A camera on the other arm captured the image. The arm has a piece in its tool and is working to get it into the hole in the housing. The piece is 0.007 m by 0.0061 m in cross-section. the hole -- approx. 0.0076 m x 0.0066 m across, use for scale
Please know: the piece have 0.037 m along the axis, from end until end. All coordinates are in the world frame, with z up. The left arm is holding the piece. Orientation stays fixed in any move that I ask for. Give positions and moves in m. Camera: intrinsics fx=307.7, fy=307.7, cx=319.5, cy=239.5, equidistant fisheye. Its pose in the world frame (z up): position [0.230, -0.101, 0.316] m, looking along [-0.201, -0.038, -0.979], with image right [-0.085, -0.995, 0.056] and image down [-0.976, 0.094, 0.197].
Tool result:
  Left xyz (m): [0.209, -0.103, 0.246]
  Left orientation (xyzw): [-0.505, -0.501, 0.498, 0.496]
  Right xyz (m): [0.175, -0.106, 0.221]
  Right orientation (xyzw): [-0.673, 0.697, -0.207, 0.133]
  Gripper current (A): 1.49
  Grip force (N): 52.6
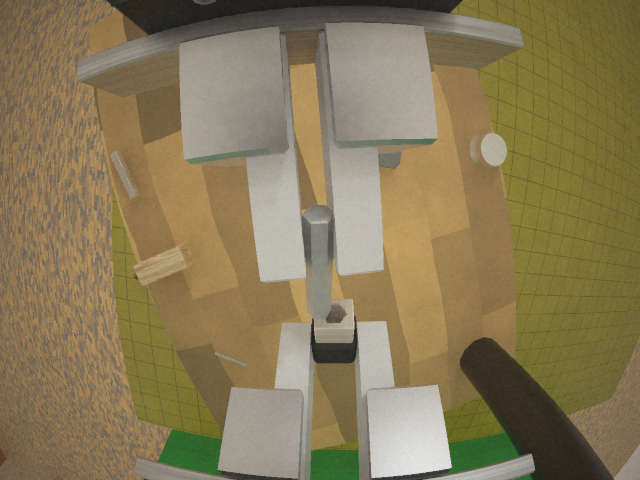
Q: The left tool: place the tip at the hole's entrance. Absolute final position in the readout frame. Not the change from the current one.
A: [0.207, -0.107, 0.245]
